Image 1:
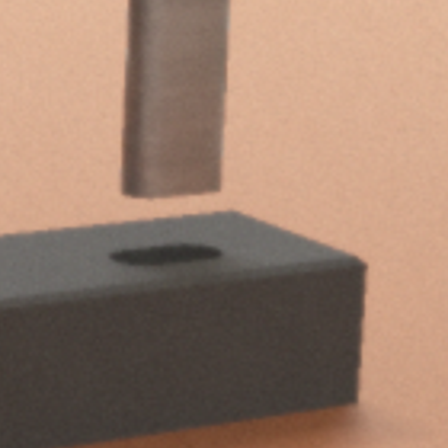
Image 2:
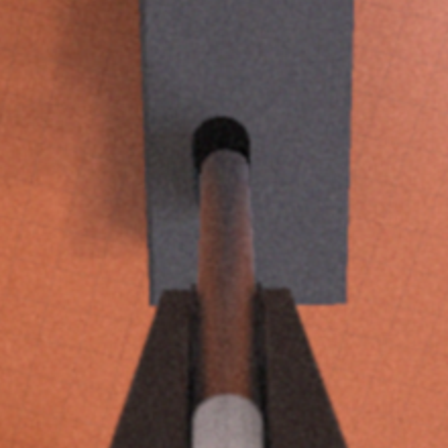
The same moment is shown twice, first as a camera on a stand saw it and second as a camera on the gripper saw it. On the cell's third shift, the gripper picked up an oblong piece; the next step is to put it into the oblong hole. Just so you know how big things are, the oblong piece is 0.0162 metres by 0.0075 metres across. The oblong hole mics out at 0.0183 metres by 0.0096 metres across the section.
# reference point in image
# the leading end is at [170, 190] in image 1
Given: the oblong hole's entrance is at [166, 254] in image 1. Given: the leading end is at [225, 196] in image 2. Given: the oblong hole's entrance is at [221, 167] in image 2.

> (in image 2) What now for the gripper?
Shift the oblong piece 0.7 mm closer to the camera. Then guide it straight in.
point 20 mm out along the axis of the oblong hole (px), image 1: [172, 122]
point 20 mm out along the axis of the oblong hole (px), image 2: [221, 223]
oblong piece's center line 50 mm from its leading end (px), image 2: [227, 379]
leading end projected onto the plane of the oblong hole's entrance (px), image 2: [225, 171]
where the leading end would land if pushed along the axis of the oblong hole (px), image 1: [168, 253]
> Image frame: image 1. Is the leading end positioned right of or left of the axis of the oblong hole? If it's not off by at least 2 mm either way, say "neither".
neither
